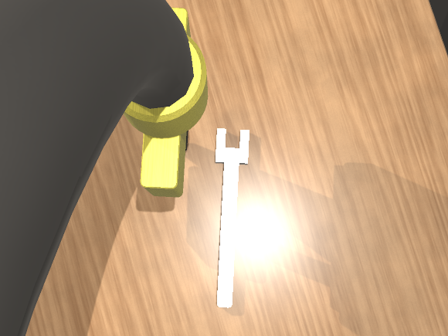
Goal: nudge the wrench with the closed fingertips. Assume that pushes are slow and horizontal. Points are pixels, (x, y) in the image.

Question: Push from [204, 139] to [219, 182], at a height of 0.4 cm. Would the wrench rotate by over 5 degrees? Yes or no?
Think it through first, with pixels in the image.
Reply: In the image, it goes mostly down.
The center of mass is at [229, 208].
The push's line passes through the center of mass.
Pushing down, through the center of mass, slides it with almost no turn.
Answer: No
